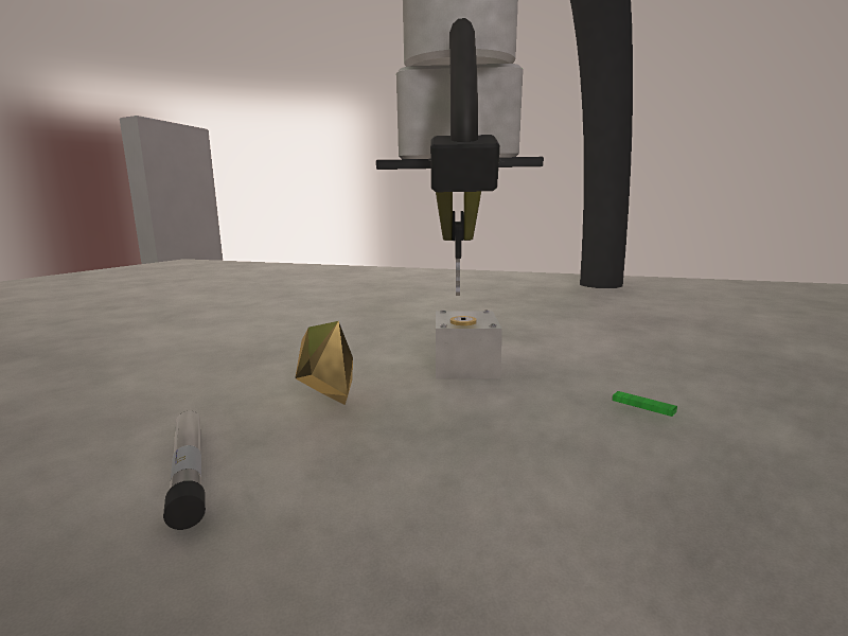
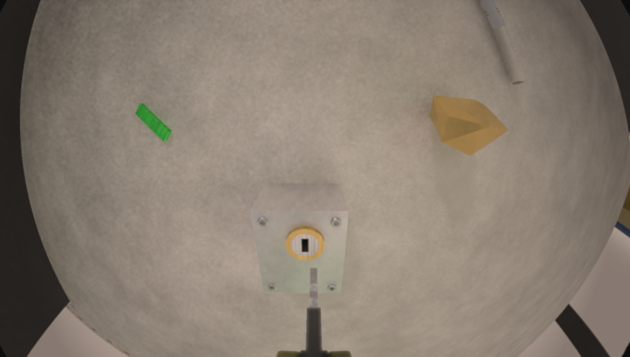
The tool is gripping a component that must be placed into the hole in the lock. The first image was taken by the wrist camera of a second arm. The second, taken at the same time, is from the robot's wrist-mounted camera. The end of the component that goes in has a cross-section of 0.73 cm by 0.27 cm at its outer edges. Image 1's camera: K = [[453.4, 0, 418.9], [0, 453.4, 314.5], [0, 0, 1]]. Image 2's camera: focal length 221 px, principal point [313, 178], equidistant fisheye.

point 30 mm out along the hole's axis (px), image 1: [463, 276]
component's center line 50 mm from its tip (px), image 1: [457, 222]
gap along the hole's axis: 17.0 mm
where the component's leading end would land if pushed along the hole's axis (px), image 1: [457, 319]
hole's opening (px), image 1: [463, 319]
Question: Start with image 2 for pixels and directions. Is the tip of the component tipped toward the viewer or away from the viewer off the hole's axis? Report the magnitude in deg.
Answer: toward, 0.2°
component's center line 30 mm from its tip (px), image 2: [313, 332]
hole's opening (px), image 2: [305, 245]
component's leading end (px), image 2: [313, 269]
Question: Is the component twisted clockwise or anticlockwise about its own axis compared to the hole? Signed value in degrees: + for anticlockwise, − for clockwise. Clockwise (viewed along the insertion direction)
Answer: 0.0
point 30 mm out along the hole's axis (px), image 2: [302, 293]
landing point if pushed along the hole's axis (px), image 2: [313, 245]
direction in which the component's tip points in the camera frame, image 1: [0.02, 0.97, 0.22]
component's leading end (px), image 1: [457, 295]
